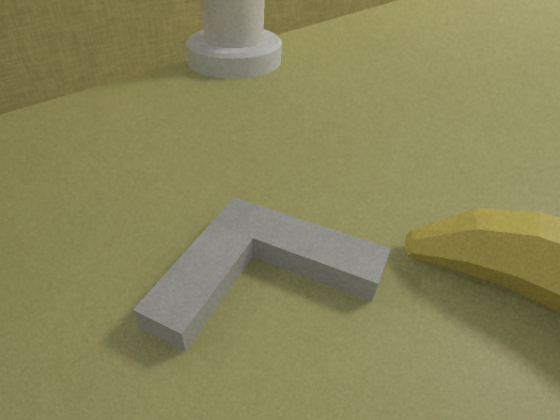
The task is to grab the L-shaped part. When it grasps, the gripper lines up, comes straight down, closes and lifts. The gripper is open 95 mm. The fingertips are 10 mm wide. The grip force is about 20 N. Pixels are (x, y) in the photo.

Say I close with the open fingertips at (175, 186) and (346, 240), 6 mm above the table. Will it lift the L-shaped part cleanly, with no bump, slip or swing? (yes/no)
no
